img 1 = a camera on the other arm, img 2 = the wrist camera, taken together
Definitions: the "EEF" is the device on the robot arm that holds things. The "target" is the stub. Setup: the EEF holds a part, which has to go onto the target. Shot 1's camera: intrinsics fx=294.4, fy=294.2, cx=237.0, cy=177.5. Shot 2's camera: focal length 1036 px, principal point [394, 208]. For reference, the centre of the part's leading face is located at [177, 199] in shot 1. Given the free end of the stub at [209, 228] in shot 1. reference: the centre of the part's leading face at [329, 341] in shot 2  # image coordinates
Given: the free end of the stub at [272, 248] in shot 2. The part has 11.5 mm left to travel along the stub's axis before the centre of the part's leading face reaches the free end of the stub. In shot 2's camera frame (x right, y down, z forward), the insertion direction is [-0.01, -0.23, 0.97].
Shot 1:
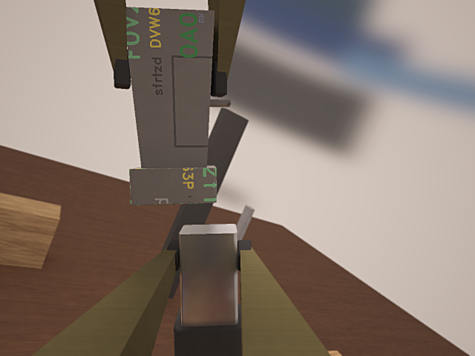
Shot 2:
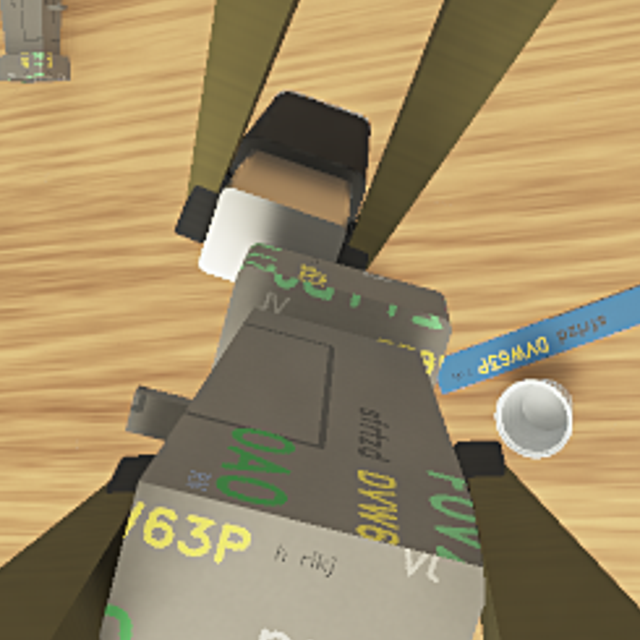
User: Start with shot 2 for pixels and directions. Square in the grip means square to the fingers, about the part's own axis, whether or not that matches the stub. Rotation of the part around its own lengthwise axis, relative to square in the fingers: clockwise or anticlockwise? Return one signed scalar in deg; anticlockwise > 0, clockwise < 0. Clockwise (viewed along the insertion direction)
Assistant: -18
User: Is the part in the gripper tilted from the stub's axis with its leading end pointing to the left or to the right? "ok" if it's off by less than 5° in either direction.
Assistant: ok
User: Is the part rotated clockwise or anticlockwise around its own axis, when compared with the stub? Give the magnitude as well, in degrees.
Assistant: Anticlockwise, 3°
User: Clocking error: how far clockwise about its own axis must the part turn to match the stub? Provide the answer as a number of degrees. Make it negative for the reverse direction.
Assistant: +3
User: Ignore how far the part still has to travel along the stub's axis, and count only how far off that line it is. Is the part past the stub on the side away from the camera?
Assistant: Yes
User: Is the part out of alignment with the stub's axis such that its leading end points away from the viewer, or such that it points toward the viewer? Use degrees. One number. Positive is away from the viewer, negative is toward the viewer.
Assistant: +1
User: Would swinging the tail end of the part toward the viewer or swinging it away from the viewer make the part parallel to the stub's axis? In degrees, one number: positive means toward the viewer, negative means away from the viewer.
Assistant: -1
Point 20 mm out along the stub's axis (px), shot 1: [208, 181]
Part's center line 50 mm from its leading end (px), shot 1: [173, 84]
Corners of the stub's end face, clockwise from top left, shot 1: [183, 225], [235, 223], [237, 233], [178, 234]
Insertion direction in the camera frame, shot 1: [0.01, 1.00, 0.07]
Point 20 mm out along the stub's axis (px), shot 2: [258, 282]
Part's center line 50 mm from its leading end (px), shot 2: [310, 484]
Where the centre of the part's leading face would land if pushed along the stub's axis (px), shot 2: [332, 319]
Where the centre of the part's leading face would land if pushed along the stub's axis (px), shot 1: [177, 224]
